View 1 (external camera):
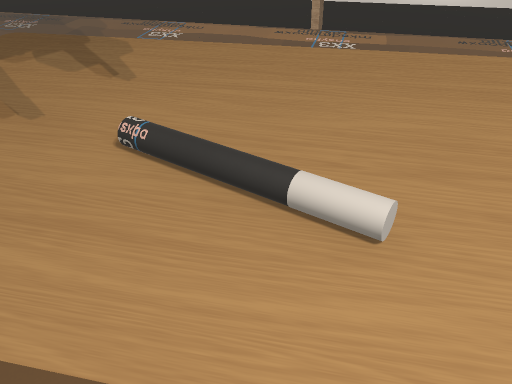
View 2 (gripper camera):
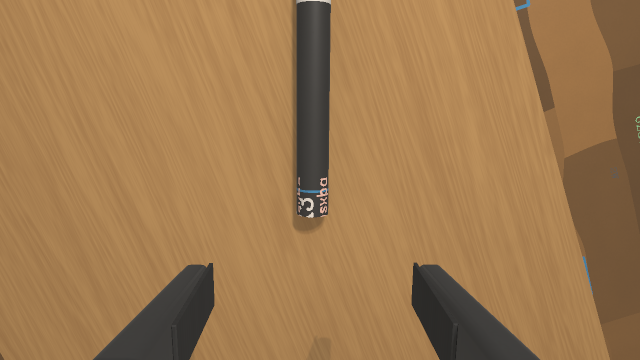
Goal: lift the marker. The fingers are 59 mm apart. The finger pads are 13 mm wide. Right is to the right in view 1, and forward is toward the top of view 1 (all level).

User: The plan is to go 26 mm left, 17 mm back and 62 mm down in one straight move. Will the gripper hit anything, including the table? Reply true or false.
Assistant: false
